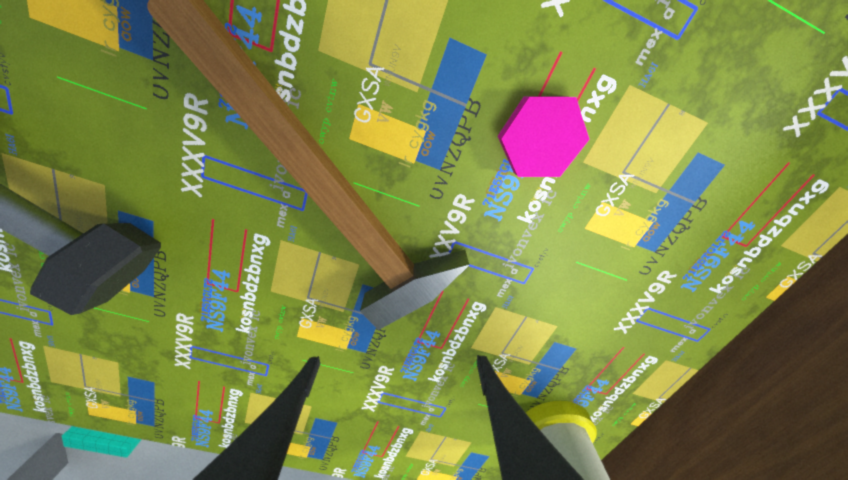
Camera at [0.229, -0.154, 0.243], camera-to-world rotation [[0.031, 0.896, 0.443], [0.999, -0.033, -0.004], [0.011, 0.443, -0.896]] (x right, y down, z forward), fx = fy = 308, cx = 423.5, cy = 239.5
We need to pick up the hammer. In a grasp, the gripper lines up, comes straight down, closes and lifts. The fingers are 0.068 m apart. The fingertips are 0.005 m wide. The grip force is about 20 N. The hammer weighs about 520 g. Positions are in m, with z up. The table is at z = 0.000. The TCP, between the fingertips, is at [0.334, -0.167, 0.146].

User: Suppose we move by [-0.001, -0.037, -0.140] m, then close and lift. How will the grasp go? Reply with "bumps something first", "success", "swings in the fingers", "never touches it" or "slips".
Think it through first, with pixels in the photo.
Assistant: Open fingertips: [325, 228] and [405, 228]
Their height above the table: 0.006 m
Way in: clear.
The fingers overlap it by 0.014 m from their tips.
Width at the pads: 0.031 m
Once gripped, the pads press on it about 30° from head-on.
Weight: about 520 g
Center of mass: [396, 276], 0.051 m horizontally from the middle of where it's gripped
That's more twist than the pads can resist.
Answer: swings in the fingers

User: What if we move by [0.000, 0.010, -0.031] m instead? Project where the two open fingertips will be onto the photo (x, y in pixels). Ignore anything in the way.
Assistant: [355, 312] and [485, 311]

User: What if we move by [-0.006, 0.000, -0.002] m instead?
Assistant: [318, 346] and [477, 345]
